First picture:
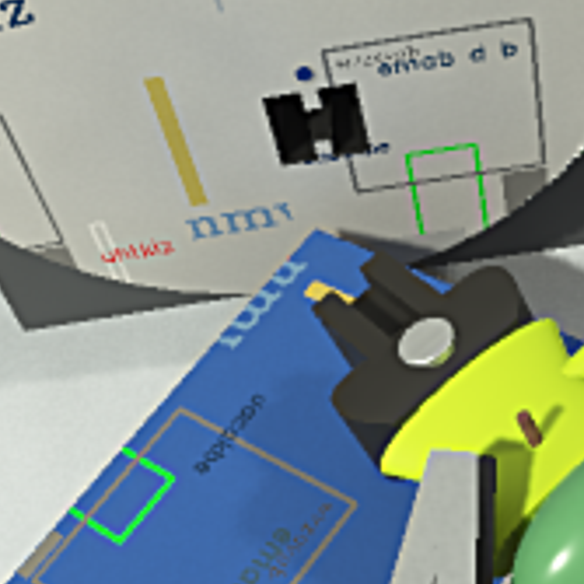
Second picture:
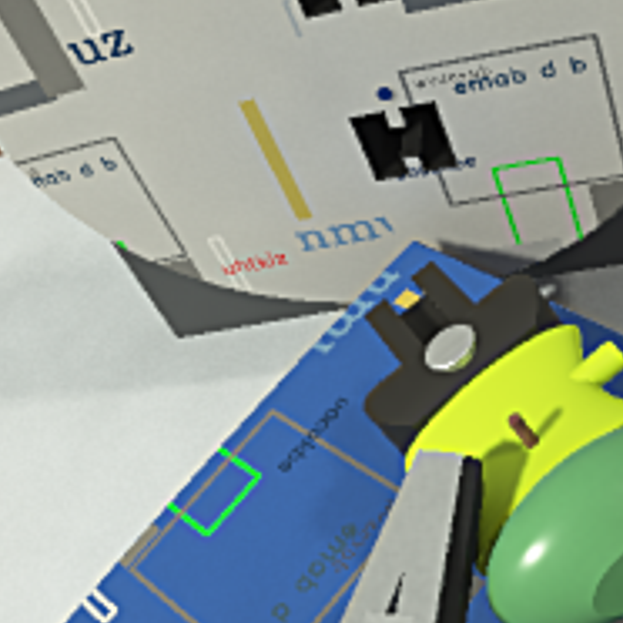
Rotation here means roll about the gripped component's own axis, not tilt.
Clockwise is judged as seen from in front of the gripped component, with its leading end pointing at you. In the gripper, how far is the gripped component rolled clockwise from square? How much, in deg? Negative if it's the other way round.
35

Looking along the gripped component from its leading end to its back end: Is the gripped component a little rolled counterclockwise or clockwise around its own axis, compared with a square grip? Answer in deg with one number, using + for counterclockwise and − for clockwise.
-35

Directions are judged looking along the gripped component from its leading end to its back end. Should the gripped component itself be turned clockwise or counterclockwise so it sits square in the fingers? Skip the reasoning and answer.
counterclockwise

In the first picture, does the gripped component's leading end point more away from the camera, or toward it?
away

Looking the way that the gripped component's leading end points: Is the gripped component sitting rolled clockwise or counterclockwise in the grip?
counterclockwise
